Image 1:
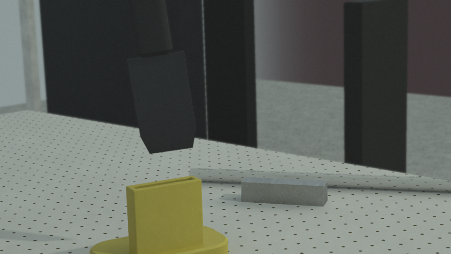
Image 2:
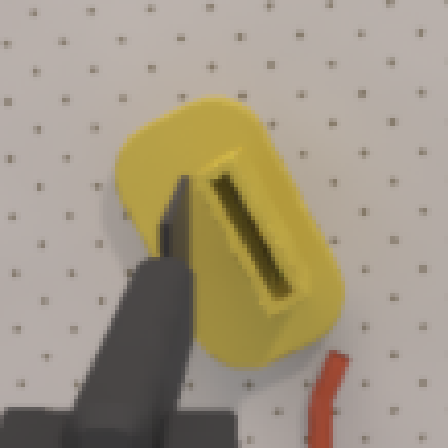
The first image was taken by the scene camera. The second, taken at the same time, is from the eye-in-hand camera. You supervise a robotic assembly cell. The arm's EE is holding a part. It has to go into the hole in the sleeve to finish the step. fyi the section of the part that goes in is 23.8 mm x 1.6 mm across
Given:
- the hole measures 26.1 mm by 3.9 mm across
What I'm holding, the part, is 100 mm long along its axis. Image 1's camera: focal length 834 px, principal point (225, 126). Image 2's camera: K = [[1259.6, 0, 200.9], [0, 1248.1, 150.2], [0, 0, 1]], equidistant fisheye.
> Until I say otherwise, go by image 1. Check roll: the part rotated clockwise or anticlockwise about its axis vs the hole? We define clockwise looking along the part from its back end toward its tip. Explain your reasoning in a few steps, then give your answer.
Across its tip, its midline runs from (149, 153) to (192, 147)
Matched to the hole, that would run from (151, 155) to (190, 145)
So it's rolled about 29° clockwise
Answer: Clockwise
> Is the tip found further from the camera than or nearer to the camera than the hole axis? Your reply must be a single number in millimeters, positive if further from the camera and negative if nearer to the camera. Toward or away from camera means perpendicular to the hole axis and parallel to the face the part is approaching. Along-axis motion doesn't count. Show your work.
Tip at (171, 150), hole at (164, 182)
Gap along the axis ≈ 11.1 mm
Pushed straight in, it lands at (172, 176)
Its miss has a component of 6.1 px further from the camera
Scale that way ≈ 0.59 px/mm
Offset = 6.1 / 0.59 = 10.3 mm
Answer: 10.3
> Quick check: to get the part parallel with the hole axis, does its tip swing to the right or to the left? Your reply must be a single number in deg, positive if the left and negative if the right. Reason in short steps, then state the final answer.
Tip at (171, 150)
50 mm back along its center line: (151, 33)
If it were straight, that would be at (166, 32)
The difference has a component of 14.4 px to the left
At about 2.43 px/mm, that's 14.4 / 2.43 = 5.9 mm
Its back end leans asin(5.9 / 50) = 7° that way, so its tip points to the right
Answer: 7
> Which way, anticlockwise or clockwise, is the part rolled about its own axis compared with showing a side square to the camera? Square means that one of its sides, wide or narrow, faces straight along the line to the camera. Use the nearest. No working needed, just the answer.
Clockwise
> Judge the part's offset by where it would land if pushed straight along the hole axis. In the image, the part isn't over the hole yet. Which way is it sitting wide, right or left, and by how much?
Right, 3.7 mm
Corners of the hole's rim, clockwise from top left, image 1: (132, 186), (190, 177), (194, 178), (136, 188)
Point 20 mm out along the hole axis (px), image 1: (161, 135)
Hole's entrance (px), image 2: (251, 238)
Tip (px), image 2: (189, 231)
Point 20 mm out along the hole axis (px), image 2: (244, 255)
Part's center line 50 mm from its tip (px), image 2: (158, 321)
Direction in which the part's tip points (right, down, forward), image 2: [0.08, -0.19, 0.98]
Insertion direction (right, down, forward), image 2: [0.10, -0.08, 0.99]
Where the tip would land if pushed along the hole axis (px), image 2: (195, 222)
